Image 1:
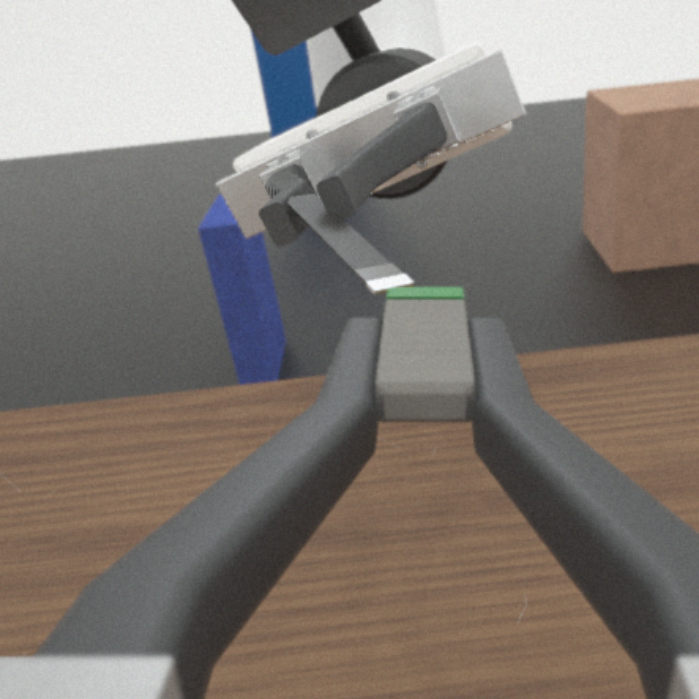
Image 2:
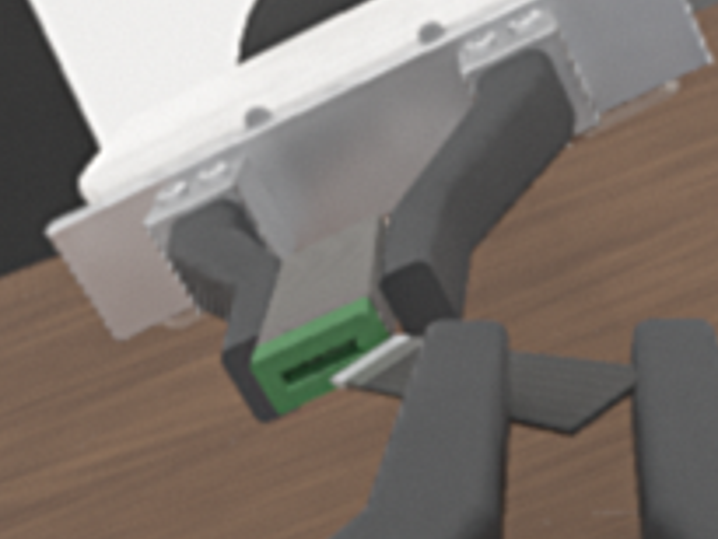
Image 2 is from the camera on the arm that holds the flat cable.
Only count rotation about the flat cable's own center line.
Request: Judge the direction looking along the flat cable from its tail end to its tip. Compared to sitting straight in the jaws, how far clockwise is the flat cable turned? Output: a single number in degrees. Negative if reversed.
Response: -31
